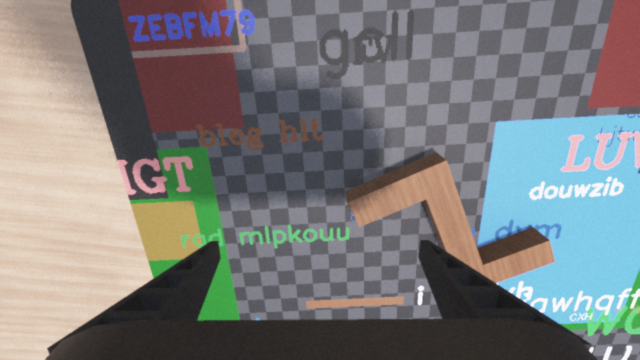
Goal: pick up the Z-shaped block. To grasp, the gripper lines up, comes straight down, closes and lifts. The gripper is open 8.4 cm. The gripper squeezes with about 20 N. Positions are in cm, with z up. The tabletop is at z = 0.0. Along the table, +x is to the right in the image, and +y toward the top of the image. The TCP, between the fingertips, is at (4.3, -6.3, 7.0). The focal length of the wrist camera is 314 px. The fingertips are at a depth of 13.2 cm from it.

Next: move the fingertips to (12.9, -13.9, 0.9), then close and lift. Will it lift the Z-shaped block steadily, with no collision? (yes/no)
no

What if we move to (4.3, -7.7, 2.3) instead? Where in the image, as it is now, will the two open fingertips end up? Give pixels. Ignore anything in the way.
(246, 222) and (392, 221)

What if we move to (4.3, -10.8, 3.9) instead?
(245, 285) and (393, 284)

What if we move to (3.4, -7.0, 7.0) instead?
(199, 263) and (395, 262)

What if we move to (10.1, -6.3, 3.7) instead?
(348, 212) and (510, 211)

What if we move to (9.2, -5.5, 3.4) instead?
(332, 195) and (494, 194)

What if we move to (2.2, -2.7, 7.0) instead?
(151, 168) and (373, 167)

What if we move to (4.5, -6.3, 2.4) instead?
(246, 201) and (397, 200)

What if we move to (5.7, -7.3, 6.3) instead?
(256, 257) and (442, 256)
